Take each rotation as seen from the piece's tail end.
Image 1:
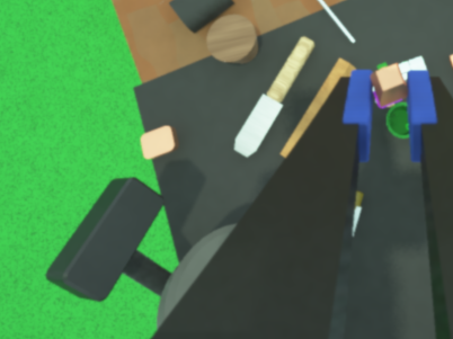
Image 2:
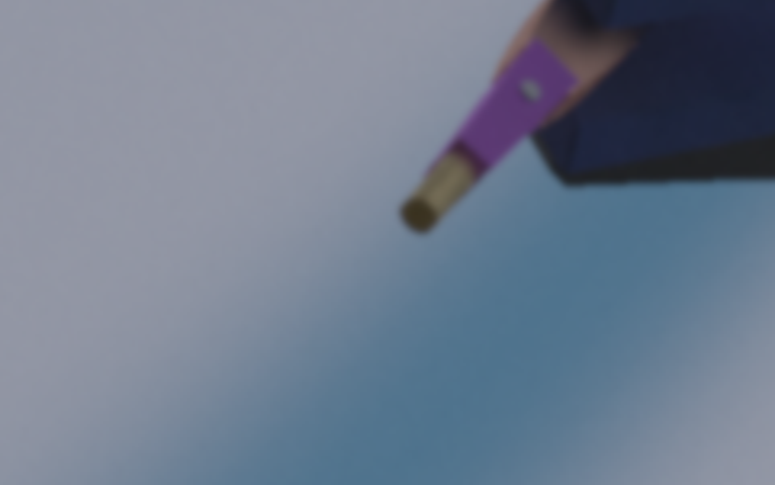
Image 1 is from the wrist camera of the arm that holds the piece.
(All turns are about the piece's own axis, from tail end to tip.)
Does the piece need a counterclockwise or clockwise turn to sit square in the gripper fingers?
clockwise
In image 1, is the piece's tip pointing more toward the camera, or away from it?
away
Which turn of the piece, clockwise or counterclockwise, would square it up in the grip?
clockwise
